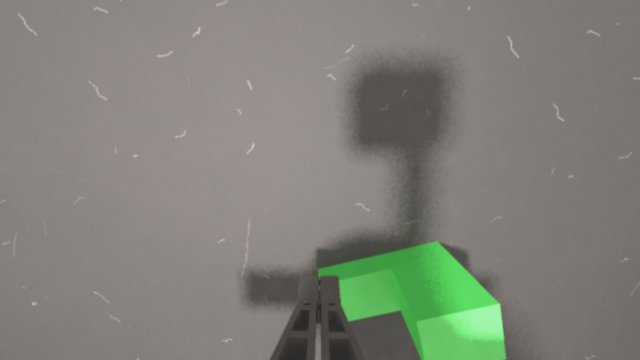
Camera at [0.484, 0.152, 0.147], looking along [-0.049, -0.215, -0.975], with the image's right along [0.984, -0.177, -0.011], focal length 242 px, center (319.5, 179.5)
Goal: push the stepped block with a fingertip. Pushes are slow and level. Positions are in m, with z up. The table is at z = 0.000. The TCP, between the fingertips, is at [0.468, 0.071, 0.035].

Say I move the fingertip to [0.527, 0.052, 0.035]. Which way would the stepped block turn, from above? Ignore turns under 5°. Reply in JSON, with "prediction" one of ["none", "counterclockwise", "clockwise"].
{"prediction": "clockwise"}

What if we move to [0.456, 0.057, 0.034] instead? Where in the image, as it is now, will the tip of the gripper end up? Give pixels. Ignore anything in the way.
[302, 309]

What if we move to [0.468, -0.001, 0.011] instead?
[338, 354]
